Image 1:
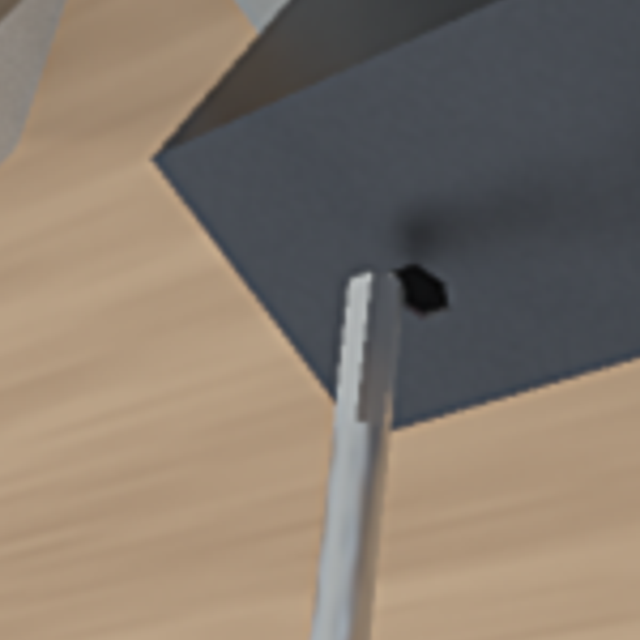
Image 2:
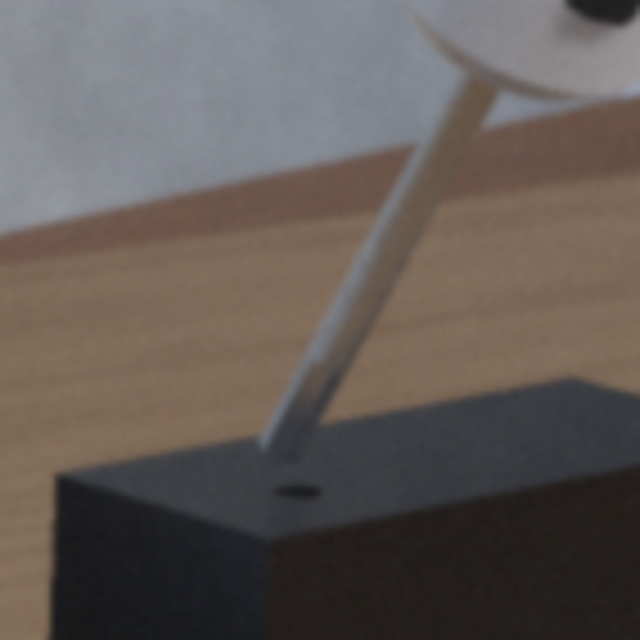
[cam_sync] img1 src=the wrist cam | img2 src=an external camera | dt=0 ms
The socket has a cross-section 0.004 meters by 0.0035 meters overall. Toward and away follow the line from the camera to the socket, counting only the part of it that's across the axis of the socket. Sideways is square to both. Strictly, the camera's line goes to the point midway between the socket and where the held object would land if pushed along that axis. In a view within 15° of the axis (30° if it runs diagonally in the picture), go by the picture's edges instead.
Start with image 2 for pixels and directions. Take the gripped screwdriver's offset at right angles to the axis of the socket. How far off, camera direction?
1.9 mm too far from the camera.

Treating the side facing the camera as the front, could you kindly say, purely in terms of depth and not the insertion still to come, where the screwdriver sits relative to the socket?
Behind it

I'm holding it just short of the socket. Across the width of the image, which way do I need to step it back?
To the right.

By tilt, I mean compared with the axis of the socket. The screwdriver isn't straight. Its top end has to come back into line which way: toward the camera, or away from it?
away

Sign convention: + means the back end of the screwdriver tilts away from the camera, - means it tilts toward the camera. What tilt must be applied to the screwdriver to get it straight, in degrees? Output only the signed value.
+21.6

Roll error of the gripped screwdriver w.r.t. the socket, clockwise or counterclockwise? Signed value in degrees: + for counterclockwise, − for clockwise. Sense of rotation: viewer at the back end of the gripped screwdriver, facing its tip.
-3.0

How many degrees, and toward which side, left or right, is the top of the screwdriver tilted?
21.2 degrees, right

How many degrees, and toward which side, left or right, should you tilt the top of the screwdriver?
21.2 degrees, left

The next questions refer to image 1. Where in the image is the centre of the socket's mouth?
(419, 291)

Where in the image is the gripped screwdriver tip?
(377, 282)

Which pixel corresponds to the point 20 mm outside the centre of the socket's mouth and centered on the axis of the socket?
(269, 501)

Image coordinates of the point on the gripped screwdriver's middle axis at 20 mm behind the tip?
(345, 592)

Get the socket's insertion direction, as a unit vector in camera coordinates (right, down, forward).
[0.48, -0.65, 0.59]

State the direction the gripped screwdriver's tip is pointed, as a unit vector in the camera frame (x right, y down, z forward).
[0.12, -0.93, 0.35]

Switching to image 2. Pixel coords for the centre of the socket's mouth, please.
(299, 491)

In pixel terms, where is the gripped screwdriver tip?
(277, 453)

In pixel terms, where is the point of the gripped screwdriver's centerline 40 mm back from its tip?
(494, 54)

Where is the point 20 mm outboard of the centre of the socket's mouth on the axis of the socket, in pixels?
(312, 241)

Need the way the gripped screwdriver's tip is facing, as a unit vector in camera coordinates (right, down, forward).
[-0.31, 0.75, 0.58]

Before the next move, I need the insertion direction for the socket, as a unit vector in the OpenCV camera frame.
[-0.01, 0.97, 0.23]

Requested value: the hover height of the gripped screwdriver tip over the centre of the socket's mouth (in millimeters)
2.5 mm

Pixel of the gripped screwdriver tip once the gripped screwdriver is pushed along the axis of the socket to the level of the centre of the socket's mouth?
(275, 484)

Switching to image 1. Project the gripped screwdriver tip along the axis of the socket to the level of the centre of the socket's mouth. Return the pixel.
(395, 258)

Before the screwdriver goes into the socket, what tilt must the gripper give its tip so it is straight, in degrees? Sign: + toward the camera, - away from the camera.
-13.4°

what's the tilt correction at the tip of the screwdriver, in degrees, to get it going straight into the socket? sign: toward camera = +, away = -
-13.4°
